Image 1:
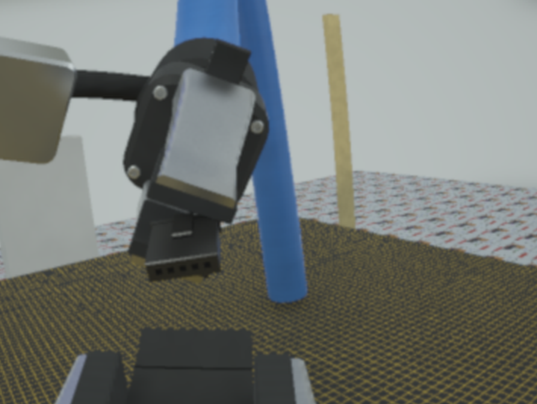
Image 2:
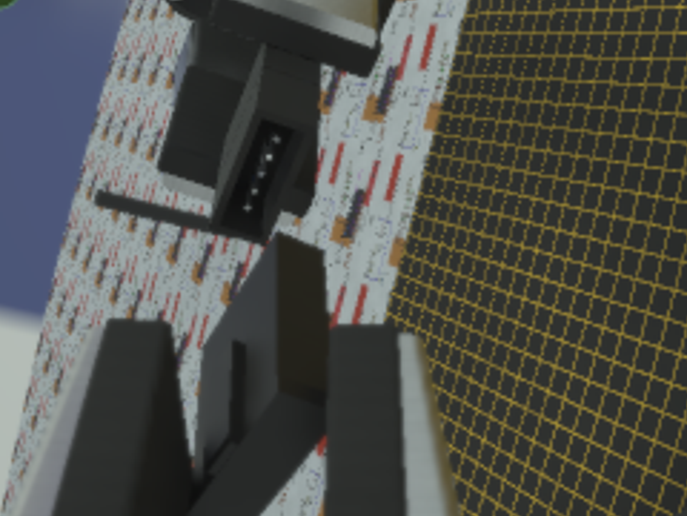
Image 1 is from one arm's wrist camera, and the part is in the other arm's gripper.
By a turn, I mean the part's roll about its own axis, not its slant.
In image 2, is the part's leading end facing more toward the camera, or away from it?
away
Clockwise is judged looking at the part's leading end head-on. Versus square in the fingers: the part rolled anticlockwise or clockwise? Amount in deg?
29° anticlockwise
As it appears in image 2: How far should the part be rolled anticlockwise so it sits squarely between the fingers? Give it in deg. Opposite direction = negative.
29
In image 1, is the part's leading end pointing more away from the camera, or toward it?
toward
